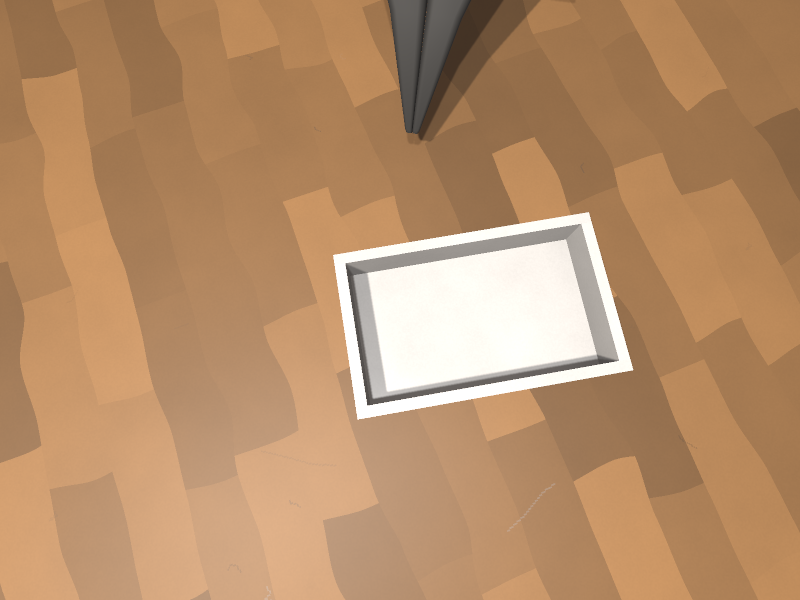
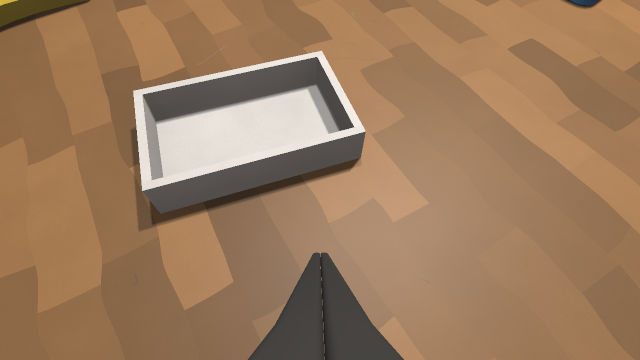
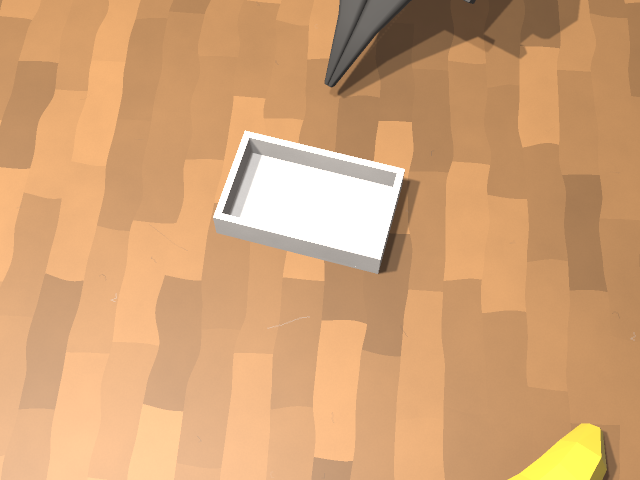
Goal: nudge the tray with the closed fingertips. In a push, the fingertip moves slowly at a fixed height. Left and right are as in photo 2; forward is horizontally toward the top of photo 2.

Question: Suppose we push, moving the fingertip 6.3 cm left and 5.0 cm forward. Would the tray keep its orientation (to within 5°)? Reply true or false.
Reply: false

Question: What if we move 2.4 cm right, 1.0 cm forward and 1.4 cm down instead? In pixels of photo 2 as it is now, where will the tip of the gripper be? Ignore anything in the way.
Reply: [374, 248]
